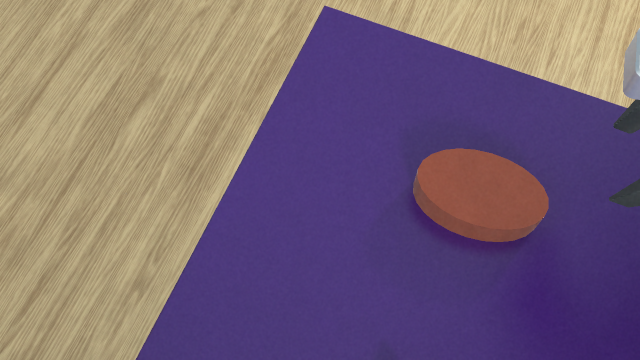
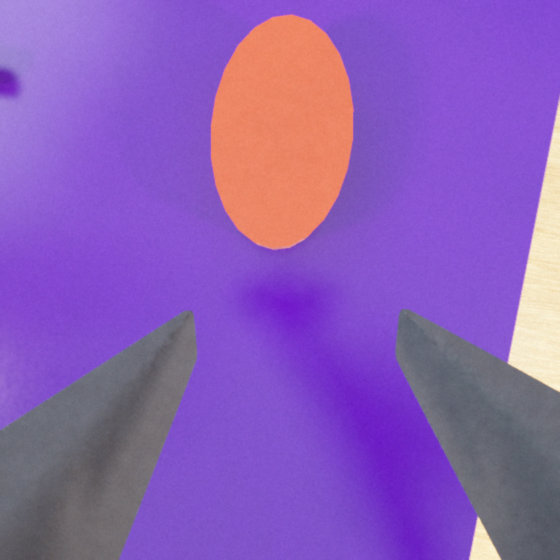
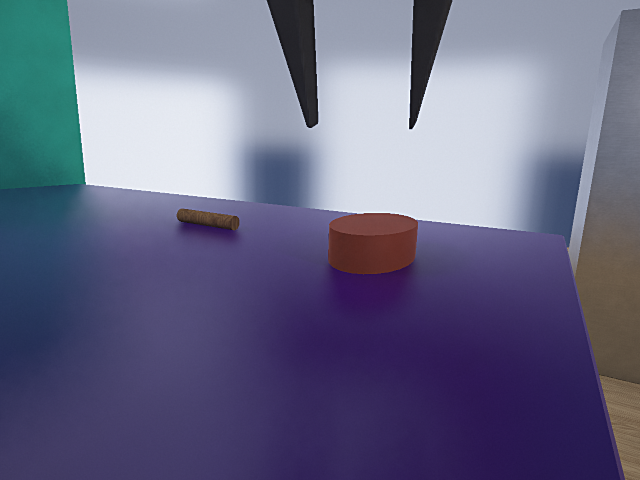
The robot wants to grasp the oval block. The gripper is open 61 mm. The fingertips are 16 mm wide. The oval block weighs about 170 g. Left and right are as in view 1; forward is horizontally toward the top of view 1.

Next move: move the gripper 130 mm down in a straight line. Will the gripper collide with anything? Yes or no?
Yes
